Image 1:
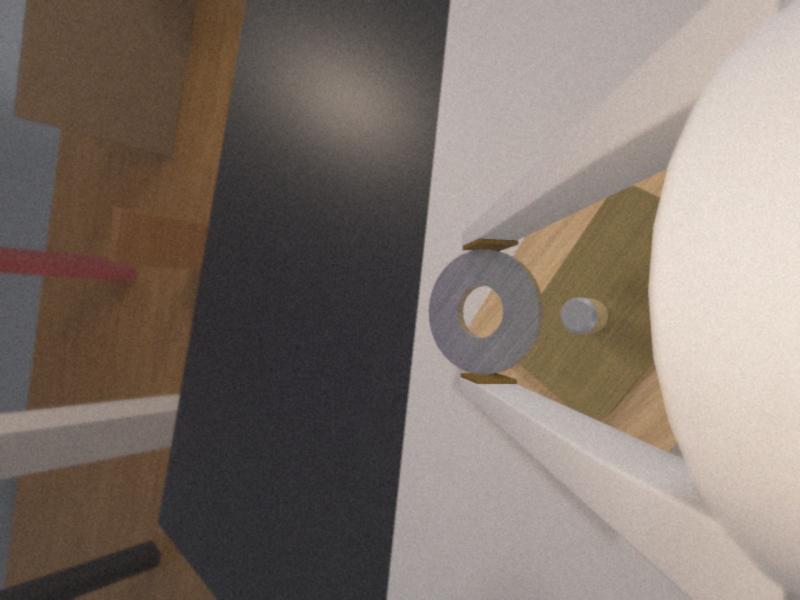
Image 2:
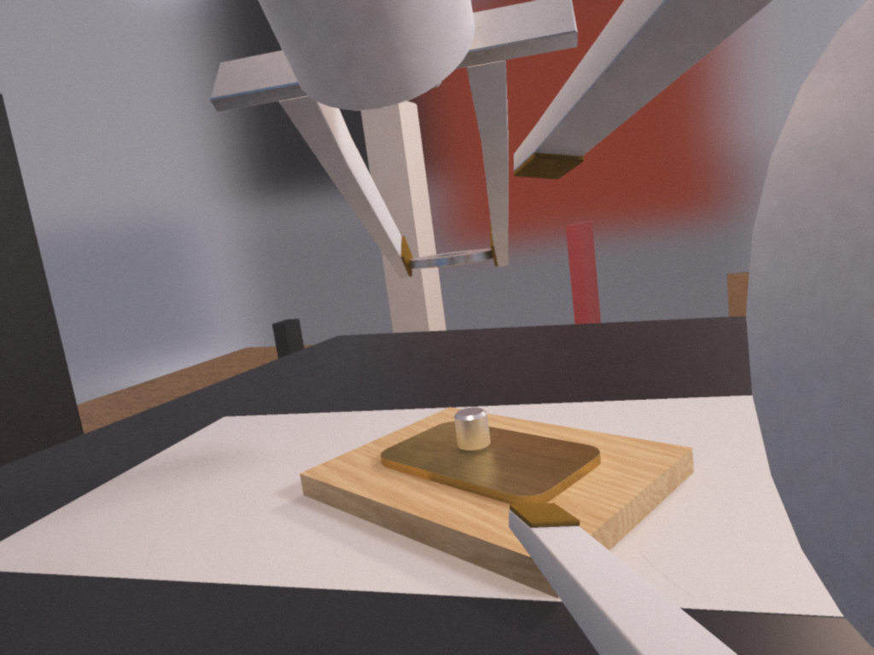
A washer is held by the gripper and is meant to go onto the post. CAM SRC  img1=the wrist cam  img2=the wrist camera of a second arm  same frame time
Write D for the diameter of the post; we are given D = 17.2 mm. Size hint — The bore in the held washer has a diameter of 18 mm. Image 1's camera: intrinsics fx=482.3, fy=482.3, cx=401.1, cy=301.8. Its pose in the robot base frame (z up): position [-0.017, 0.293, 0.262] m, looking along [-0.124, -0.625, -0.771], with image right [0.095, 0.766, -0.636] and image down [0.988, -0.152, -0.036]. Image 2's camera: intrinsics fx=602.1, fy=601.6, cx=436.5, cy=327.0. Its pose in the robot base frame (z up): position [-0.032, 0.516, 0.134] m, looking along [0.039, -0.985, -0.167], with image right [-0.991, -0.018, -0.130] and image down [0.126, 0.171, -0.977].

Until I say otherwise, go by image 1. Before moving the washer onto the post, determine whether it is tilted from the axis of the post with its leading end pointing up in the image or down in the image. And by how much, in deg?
0.0°
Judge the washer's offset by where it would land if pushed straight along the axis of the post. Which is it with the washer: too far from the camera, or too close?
Too far from the camera, 4.1 mm.
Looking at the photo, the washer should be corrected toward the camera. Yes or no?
Yes
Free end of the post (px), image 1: (576, 315)
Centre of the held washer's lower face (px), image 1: (485, 311)
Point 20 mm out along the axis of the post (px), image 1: (560, 314)
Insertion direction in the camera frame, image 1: [0.64, 0.04, 0.77]
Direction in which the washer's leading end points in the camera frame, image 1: [0.64, 0.04, 0.77]
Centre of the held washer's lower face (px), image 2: (452, 262)
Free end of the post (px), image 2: (470, 411)
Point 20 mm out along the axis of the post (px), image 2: (465, 374)
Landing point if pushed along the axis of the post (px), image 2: (471, 409)
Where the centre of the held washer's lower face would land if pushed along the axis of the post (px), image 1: (568, 315)
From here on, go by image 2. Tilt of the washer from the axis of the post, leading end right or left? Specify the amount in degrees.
0.0°
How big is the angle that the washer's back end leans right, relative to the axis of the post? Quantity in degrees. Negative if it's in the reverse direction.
0.0
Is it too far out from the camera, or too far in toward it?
Too far out from the camera, 4.0 mm.
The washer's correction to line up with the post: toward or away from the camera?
Toward
